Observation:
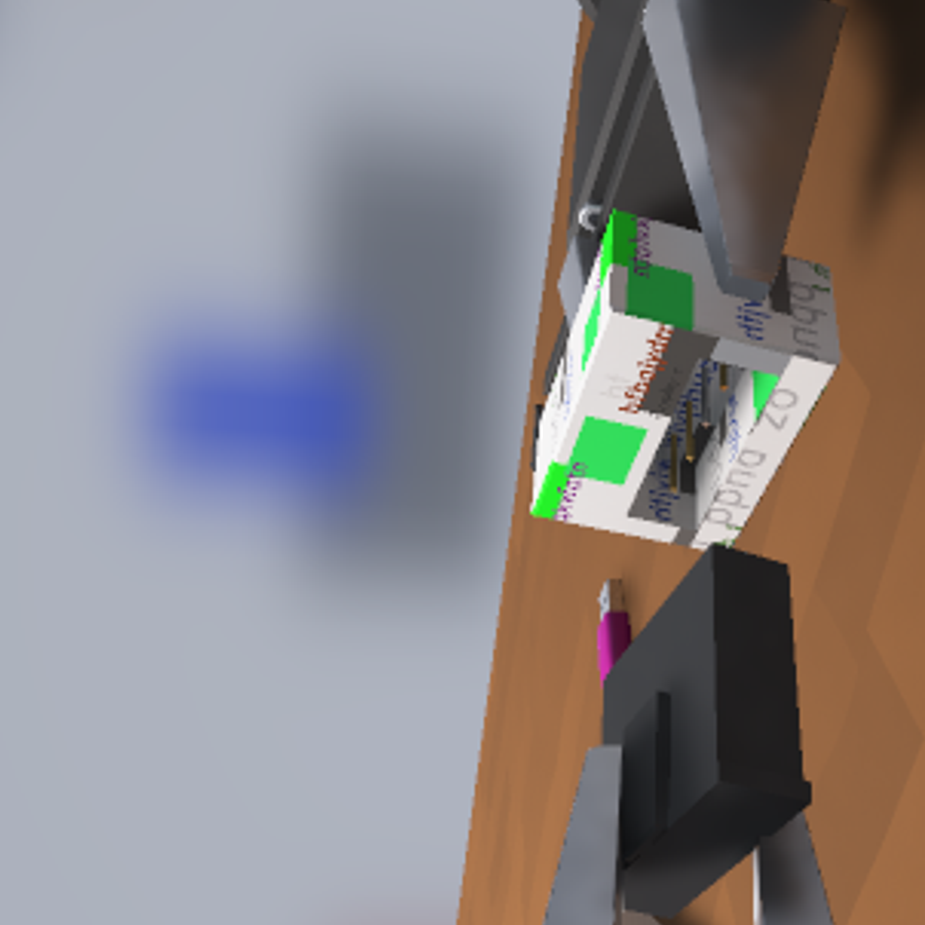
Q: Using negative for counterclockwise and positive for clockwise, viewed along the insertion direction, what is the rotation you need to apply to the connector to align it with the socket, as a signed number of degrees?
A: -7.3°
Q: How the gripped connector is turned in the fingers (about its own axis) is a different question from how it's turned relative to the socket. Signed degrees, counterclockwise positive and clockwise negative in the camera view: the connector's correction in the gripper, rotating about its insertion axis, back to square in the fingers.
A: 25.9°
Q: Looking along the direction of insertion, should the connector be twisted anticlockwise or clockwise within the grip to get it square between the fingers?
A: anticlockwise
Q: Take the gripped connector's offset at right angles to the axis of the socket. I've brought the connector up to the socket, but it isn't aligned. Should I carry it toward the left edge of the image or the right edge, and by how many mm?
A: The right edge, 1 mm
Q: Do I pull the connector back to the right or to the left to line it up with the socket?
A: right
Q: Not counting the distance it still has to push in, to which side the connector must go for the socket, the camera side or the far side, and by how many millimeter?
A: To the camera side, 4 mm.
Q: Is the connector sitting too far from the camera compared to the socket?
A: Yes
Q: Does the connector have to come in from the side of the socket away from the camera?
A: Yes
